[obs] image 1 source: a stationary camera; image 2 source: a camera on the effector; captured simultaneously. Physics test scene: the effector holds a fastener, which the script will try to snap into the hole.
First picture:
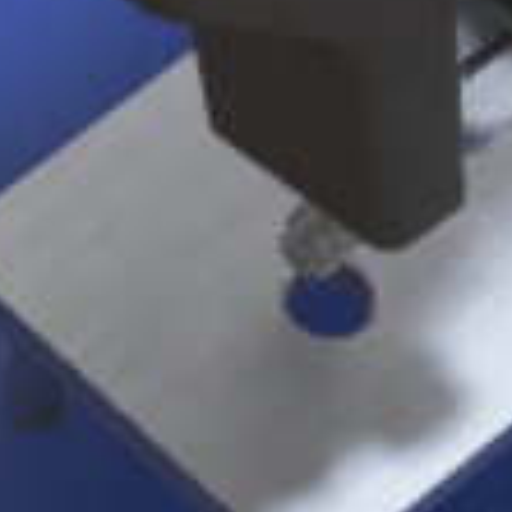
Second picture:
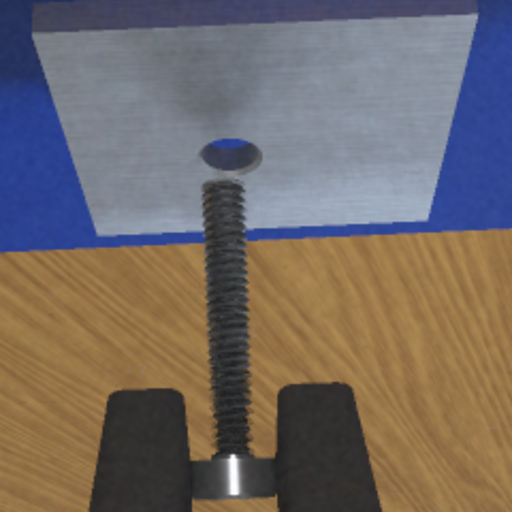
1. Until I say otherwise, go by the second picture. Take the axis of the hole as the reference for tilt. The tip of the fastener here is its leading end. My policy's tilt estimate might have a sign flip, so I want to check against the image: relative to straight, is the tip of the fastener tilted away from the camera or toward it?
The tip is tilted toward the camera.
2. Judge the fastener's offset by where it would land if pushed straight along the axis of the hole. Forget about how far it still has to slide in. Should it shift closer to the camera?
No
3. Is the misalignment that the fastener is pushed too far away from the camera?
No
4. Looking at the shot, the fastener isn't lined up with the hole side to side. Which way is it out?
Left
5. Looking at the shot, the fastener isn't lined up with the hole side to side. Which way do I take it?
Right
